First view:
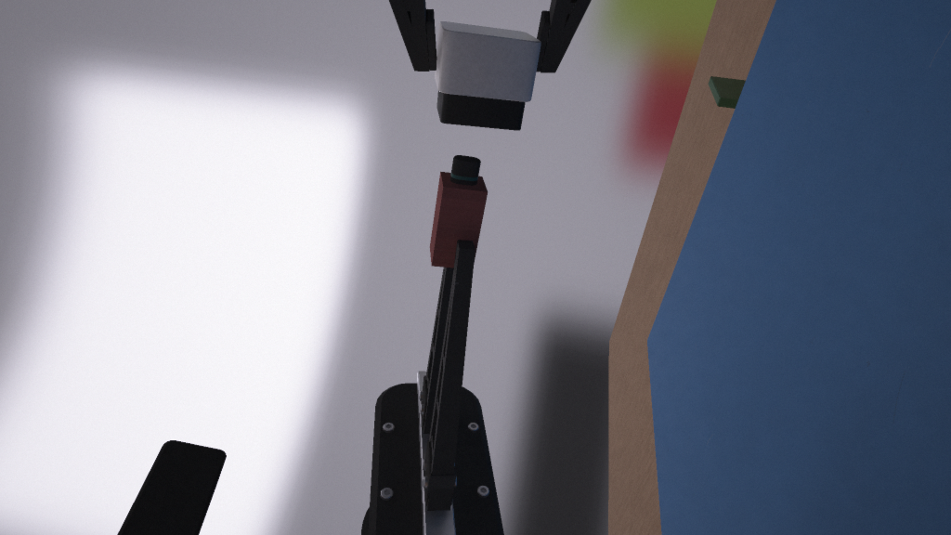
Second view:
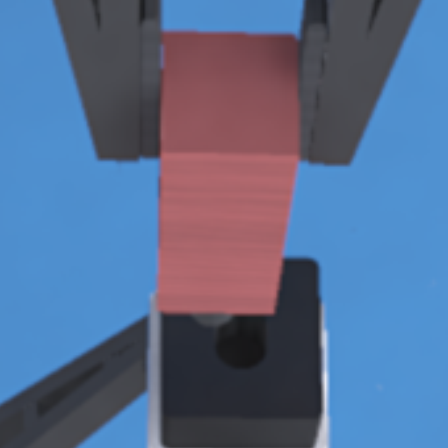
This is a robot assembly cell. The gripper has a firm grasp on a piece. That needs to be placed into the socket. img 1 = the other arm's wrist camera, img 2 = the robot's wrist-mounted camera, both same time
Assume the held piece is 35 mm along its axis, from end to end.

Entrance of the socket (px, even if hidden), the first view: (477, 117)
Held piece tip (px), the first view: (467, 158)
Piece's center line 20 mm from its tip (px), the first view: (457, 218)
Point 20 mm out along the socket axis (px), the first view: (469, 180)
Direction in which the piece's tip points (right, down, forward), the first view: [0.17, -0.85, -0.49]
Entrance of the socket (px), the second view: (241, 335)
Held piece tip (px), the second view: (211, 295)
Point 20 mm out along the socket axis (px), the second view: (251, 235)
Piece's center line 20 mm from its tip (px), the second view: (221, 188)
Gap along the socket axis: 11.5 mm
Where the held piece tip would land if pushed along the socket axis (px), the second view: (208, 349)
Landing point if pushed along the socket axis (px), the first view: (472, 120)

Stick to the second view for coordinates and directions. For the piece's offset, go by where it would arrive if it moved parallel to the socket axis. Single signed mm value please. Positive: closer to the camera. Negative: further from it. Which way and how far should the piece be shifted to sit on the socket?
-2.4

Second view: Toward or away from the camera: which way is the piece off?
Toward the camera

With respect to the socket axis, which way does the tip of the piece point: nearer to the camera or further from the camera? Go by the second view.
Further
